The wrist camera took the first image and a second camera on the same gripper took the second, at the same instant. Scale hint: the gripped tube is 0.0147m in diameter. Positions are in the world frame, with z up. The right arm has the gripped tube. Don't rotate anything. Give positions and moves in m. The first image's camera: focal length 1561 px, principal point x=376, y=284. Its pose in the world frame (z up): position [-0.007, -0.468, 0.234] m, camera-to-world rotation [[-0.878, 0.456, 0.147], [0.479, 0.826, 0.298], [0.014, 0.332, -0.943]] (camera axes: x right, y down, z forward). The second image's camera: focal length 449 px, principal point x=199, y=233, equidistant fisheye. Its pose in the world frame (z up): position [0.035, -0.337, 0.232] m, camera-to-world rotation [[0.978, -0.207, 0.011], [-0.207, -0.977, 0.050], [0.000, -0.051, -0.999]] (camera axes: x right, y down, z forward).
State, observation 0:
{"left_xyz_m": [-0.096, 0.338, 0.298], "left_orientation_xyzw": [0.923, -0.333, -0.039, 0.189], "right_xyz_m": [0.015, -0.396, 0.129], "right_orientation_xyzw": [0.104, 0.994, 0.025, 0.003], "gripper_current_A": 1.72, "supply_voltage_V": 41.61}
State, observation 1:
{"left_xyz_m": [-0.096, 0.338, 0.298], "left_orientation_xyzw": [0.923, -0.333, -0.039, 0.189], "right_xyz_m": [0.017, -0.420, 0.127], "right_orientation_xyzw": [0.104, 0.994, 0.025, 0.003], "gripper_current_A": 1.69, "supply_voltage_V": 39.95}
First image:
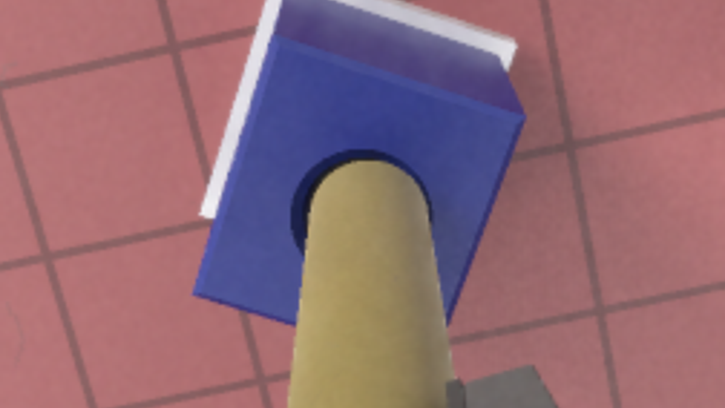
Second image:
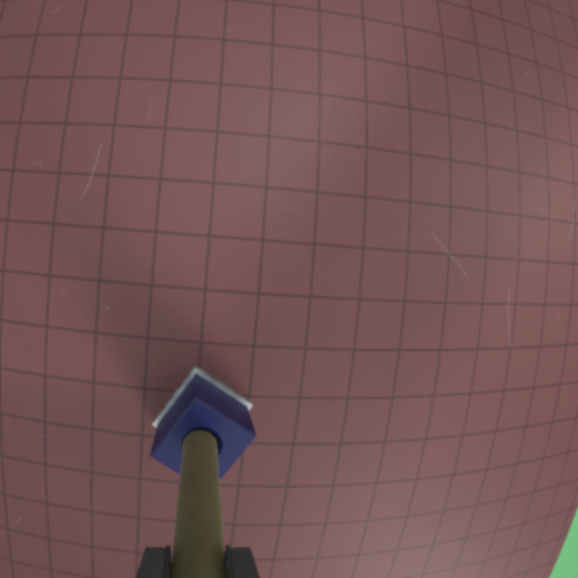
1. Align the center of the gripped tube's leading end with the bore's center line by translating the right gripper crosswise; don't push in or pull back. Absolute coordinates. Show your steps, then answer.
Now at [0.017, -0.420, 0.127]
Move by [0.001, 0.000, 0.000]
x: 0.017 + 0.001 = 0.018
y: -0.420 + 0.000 = -0.420
z: 0.127 + 0.000 = 0.127
Answer: [0.018, -0.420, 0.127]

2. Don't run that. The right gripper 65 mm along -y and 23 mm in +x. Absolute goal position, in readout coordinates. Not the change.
[0.040, -0.485, 0.127]
